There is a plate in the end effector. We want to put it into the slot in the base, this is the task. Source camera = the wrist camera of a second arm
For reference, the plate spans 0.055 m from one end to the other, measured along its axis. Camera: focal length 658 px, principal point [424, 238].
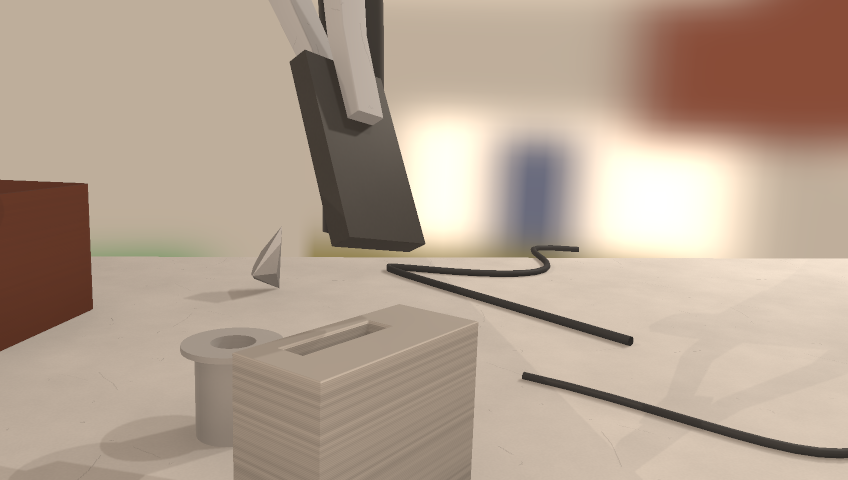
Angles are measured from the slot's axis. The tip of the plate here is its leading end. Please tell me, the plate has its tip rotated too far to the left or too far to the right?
Too far to the right.

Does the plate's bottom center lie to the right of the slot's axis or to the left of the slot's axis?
right

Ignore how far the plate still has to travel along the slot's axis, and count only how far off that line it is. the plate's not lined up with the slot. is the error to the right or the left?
to the right

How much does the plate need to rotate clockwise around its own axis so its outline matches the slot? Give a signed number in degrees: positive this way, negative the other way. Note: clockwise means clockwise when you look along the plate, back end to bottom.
0

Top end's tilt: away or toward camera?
away

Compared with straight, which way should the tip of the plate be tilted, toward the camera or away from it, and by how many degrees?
Away from the camera, 26°

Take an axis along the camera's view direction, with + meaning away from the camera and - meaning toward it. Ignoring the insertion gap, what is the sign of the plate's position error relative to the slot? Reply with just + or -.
+

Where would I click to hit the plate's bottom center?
[381, 245]

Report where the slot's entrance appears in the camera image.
[338, 336]

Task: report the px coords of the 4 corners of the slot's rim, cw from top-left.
[281, 347], [368, 321], [389, 326], [302, 354]

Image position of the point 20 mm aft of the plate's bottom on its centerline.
[364, 178]

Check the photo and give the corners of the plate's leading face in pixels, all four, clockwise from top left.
[331, 246], [349, 237], [425, 244], [408, 252]

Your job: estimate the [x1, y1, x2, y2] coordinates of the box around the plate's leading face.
[331, 237, 425, 252]

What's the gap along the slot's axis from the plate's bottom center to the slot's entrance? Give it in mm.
22.2 mm

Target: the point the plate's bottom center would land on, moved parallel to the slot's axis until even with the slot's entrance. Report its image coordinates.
[379, 324]

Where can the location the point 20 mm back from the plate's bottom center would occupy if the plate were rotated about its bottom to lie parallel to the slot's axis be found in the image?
[383, 171]

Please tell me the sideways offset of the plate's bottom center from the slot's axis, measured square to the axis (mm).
15.4
